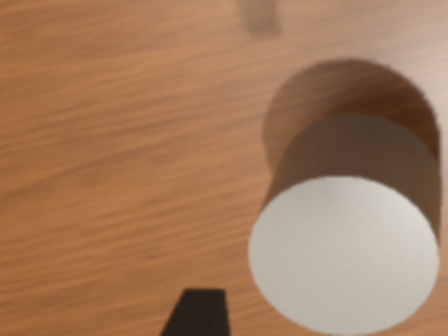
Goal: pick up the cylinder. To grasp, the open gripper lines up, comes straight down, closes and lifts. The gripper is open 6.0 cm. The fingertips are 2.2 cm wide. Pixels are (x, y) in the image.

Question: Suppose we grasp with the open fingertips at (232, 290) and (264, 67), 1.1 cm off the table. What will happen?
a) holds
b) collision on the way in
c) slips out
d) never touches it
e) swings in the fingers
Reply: c
